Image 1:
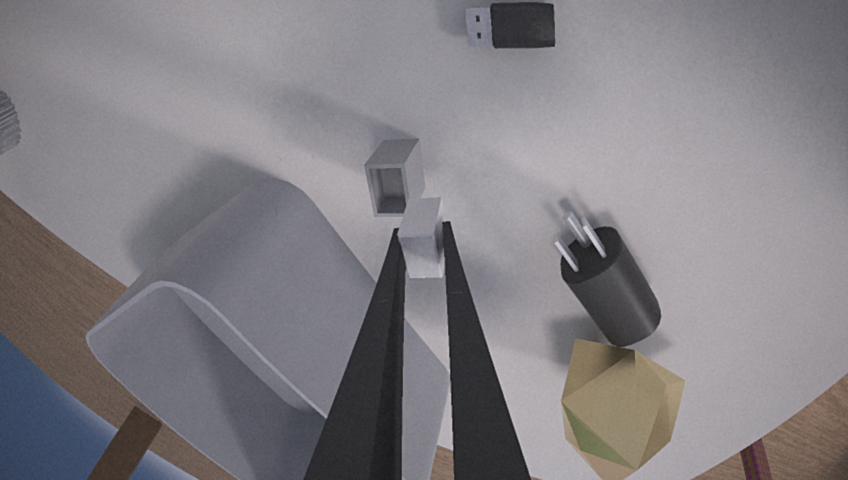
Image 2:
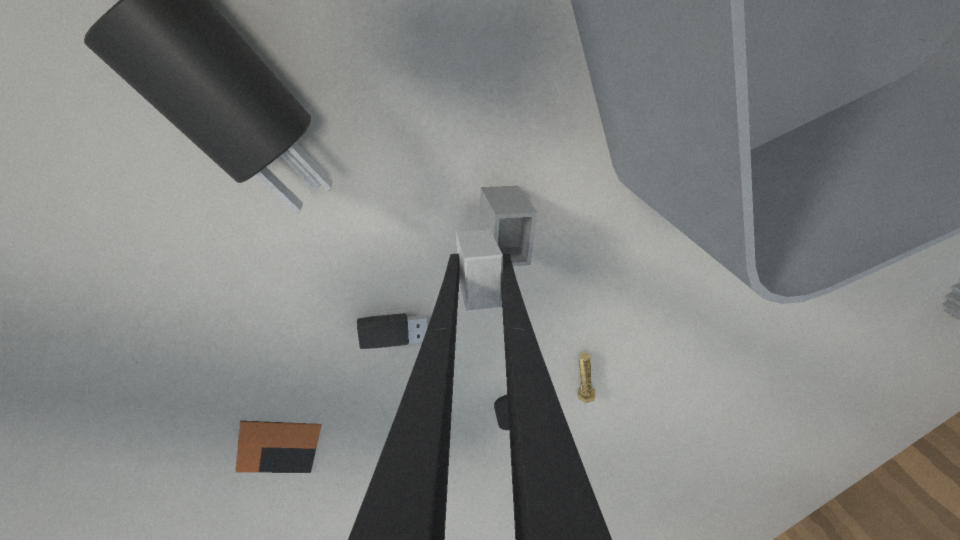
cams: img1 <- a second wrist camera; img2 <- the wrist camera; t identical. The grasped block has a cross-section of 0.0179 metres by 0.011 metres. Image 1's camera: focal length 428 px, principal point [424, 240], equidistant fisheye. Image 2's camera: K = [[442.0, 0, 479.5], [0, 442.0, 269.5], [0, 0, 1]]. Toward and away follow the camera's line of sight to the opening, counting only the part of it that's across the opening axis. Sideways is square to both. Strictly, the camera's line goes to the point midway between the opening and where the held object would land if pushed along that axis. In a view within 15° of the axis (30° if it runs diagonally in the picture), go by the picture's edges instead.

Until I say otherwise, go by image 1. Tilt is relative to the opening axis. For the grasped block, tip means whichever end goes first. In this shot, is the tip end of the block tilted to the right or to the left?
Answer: It's tilted to the left.

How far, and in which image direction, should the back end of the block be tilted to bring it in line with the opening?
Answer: 4.5° to the left

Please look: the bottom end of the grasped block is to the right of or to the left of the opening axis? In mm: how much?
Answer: 17.4 mm right

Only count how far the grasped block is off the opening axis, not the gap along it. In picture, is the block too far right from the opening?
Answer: Yes

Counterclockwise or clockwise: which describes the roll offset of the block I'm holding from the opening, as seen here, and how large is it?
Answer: Counterclockwise, 2.4°.

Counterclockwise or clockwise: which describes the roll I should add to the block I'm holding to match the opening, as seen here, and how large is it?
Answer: Clockwise, 2.4°.

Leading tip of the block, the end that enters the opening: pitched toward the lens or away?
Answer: Toward the lens

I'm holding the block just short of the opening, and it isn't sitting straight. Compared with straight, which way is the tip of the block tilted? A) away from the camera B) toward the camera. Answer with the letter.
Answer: B
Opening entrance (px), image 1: [388, 191]
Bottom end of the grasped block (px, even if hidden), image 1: [429, 218]
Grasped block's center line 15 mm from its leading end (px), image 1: [422, 247]
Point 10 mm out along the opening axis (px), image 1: [380, 204]
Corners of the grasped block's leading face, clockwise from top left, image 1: [411, 199], [440, 197], [447, 237], [419, 238]
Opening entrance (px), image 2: [513, 240]
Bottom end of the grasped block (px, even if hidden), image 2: [473, 254]
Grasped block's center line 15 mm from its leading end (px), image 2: [481, 276]
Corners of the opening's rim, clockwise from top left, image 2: [499, 218], [532, 216], [527, 261], [496, 264]
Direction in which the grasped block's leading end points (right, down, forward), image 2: [-0.17, -0.46, 0.87]
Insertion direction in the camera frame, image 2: [-0.20, -0.54, 0.82]
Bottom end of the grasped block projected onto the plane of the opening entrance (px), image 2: [466, 235]
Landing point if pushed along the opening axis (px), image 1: [436, 199]

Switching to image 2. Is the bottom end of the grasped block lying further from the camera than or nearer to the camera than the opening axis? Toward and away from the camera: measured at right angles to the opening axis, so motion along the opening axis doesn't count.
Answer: Nearer

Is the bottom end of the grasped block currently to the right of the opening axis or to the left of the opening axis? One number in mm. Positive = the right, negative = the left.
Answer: -14.8

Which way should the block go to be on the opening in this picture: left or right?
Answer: right
